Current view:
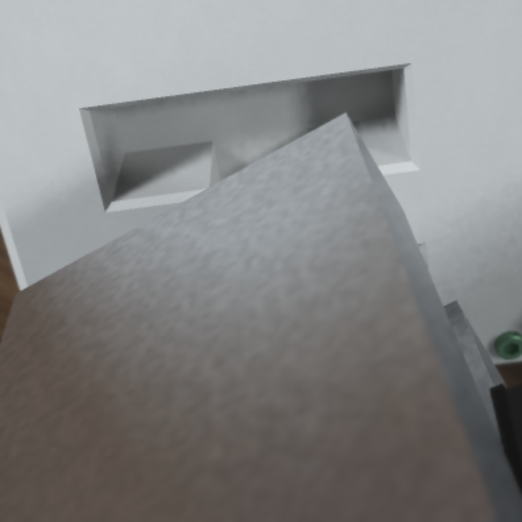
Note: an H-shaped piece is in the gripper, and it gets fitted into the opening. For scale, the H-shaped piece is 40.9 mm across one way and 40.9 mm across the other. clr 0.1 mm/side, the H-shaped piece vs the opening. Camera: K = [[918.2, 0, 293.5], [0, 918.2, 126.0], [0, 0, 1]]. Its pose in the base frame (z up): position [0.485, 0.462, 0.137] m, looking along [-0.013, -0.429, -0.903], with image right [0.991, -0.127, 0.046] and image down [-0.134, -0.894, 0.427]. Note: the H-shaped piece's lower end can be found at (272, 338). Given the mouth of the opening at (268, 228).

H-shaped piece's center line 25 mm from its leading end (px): (292, 508)
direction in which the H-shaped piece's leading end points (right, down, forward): [-0.09, -0.40, 0.91]
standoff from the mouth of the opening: 24 mm
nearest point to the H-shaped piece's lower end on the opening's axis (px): (272, 338)
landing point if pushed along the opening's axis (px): (267, 228)
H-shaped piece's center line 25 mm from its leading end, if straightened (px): (279, 514)
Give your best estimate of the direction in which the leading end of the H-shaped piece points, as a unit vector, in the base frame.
[-0.05, -0.02, -1.00]
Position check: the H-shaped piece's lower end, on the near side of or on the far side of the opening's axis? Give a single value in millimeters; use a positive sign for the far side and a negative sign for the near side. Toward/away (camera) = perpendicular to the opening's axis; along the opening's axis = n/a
0
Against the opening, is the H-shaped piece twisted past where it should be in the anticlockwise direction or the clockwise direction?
anticlockwise
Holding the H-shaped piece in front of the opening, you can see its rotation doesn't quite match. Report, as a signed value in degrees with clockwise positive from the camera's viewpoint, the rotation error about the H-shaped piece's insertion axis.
-22 degrees
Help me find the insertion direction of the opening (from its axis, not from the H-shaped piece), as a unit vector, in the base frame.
[0.00, 0.00, -1.00]
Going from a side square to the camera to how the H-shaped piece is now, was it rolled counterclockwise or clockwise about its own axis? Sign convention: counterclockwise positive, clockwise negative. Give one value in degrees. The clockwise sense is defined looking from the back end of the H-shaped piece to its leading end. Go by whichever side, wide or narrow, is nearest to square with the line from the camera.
24
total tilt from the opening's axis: 3 degrees
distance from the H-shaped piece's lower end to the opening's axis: 0 mm
